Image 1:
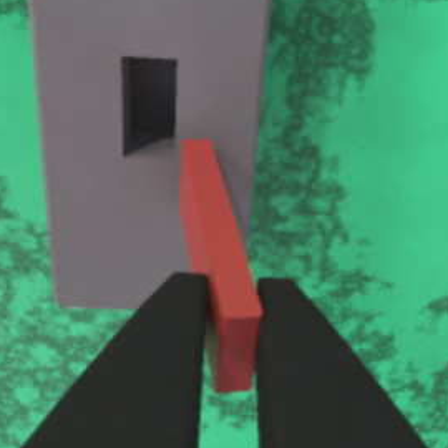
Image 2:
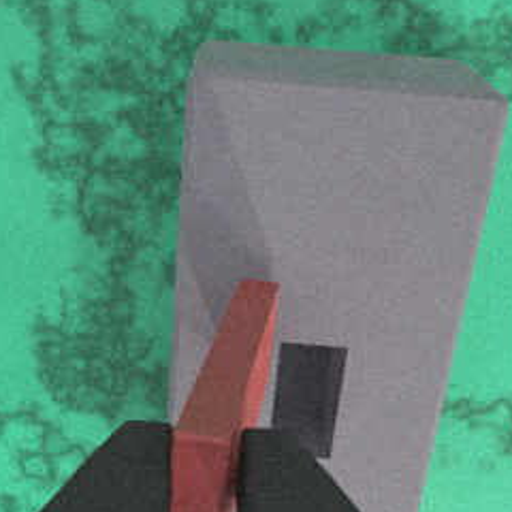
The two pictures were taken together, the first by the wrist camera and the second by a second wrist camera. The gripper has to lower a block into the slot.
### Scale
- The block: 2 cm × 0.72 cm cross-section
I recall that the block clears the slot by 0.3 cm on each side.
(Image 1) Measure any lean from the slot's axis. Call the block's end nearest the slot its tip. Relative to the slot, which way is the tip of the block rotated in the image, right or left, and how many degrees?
Left, 8 degrees
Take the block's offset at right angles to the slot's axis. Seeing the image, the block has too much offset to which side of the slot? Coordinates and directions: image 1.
The right
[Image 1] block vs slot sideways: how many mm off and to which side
13 mm, right
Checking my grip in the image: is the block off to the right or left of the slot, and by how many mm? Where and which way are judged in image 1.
Right, 13 mm
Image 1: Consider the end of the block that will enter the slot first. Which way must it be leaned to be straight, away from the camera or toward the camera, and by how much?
Away from the camera, 4°
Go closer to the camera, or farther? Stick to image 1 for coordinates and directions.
Closer.
